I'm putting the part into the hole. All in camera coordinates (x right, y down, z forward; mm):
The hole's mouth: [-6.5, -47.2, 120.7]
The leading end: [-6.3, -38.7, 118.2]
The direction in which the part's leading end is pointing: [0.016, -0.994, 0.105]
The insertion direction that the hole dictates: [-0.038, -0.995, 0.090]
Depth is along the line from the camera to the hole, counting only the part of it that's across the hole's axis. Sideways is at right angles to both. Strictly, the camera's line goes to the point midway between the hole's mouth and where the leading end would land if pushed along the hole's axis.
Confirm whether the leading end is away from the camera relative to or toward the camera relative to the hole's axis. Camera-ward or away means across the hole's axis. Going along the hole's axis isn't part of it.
Toward
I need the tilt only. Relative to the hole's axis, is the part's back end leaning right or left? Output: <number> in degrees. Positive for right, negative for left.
-3
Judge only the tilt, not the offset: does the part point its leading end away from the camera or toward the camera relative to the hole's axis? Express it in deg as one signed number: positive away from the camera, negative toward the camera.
1
